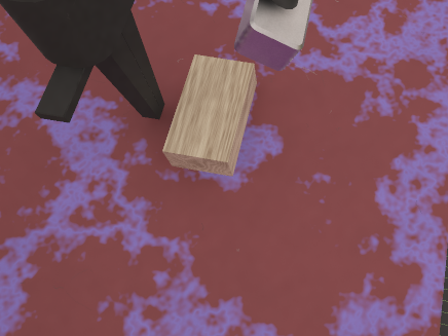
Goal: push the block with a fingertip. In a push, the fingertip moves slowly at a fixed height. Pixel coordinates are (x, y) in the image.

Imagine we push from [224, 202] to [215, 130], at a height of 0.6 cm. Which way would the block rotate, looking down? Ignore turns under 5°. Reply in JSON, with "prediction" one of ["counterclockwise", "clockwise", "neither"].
{"prediction": "neither"}
